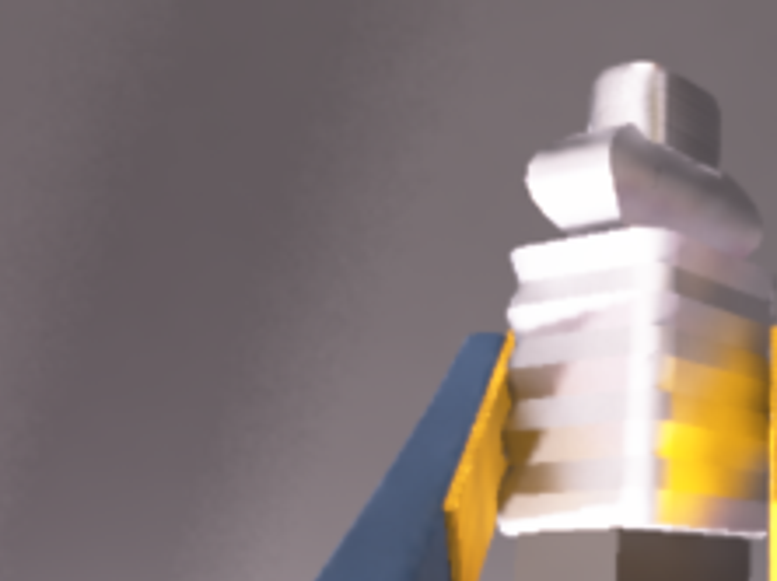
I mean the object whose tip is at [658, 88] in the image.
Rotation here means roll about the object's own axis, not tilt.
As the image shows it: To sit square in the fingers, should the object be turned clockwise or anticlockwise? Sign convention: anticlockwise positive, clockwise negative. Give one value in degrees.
-31.0
